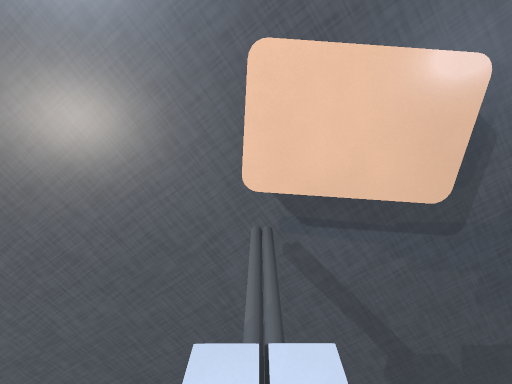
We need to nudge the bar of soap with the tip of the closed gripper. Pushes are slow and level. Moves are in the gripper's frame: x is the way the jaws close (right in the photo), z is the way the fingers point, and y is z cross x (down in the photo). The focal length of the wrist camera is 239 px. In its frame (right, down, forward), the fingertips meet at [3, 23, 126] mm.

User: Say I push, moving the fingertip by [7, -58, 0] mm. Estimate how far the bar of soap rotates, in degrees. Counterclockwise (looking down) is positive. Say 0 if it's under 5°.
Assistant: -29

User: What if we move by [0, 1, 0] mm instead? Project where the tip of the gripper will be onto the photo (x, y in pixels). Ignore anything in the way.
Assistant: [262, 236]
